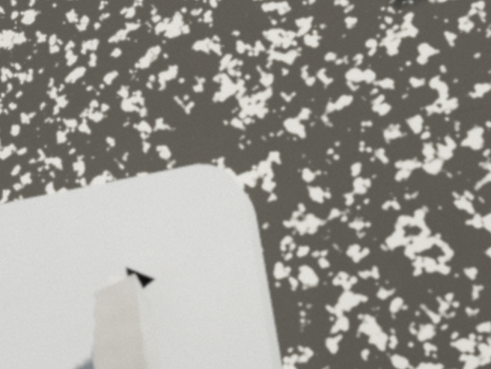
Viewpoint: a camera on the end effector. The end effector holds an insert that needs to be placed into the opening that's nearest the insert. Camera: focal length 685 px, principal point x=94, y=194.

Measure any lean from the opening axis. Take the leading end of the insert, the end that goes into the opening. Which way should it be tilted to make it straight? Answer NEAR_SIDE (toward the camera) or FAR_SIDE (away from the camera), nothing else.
NEAR_SIDE
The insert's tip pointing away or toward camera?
away
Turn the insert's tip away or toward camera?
toward
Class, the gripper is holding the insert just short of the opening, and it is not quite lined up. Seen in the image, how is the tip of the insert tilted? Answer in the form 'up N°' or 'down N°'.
up 23°
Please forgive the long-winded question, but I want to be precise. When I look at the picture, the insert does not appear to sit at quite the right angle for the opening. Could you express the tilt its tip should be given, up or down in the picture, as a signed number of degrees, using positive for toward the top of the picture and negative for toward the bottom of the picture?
-23°
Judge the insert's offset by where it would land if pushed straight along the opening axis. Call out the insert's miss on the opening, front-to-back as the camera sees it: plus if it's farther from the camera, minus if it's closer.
+2.3 mm
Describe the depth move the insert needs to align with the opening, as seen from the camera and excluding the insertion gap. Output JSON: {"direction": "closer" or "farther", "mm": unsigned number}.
{"direction": "closer", "mm": 2.3}
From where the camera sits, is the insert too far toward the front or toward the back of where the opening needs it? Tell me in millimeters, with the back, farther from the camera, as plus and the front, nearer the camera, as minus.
+2.3 mm
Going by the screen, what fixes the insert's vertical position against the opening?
Bring it higher
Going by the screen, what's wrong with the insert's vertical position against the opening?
It's low
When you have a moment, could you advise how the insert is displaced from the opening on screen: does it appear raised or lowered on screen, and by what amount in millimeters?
Lowered, 0.8 mm
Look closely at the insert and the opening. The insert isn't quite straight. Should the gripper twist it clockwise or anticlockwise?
clockwise
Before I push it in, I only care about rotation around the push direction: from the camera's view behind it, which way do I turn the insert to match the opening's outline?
Clockwise
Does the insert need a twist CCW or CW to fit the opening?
It needs a 15° twist CW.
